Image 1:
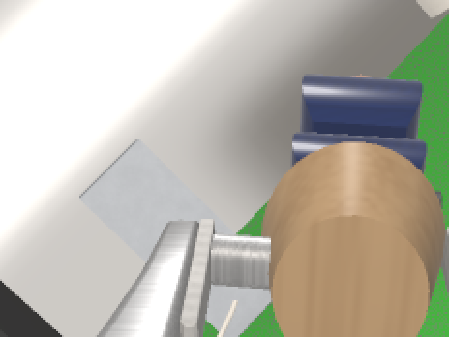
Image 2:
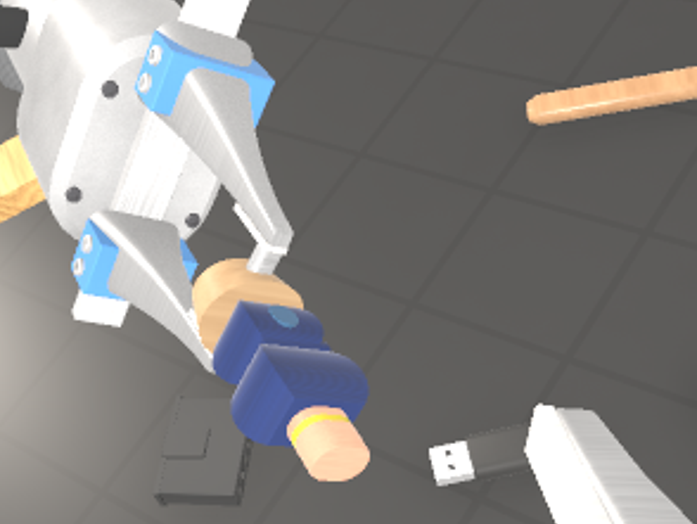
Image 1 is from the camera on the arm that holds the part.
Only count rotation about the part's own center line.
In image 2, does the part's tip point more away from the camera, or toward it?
toward
